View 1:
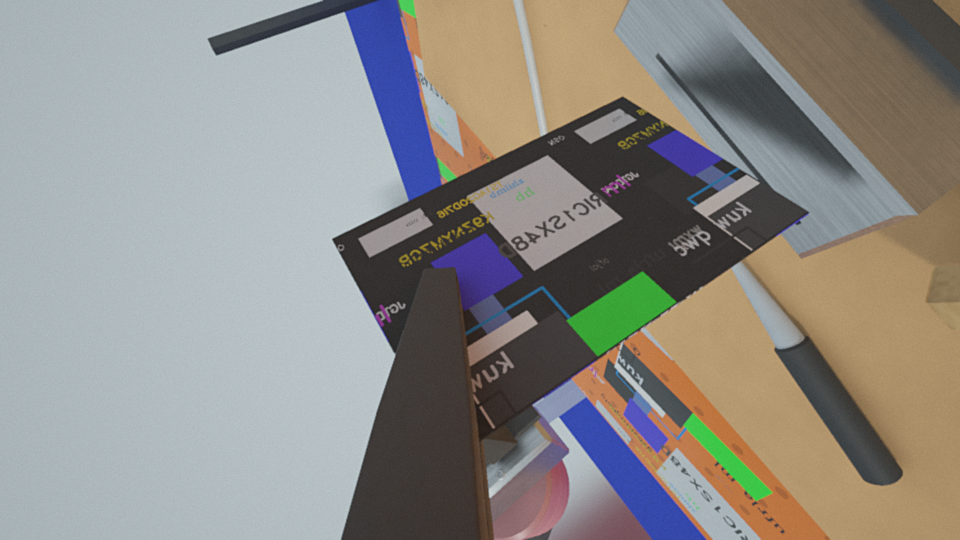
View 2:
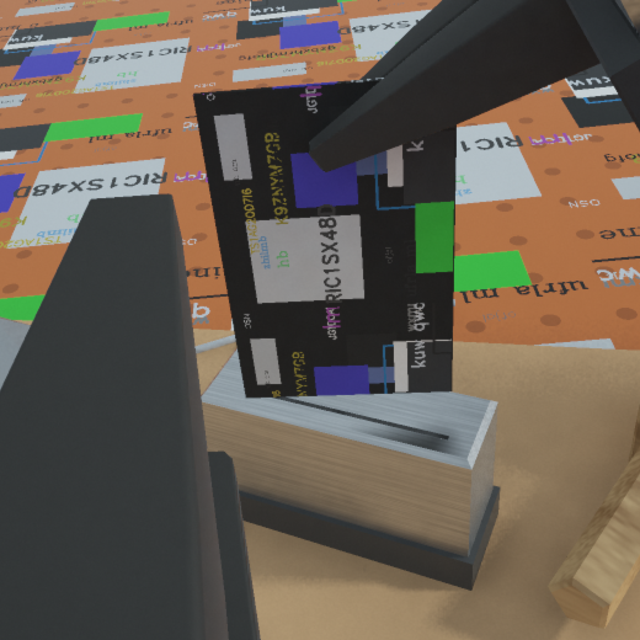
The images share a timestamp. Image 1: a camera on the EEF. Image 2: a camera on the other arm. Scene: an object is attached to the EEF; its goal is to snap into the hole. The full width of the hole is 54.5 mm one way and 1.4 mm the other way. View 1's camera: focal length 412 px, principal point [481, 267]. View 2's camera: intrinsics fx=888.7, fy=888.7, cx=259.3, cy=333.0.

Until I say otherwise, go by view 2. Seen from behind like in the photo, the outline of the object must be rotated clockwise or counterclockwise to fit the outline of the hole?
clockwise
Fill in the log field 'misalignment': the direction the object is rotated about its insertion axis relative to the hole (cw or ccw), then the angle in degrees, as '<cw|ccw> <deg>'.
ccw 21
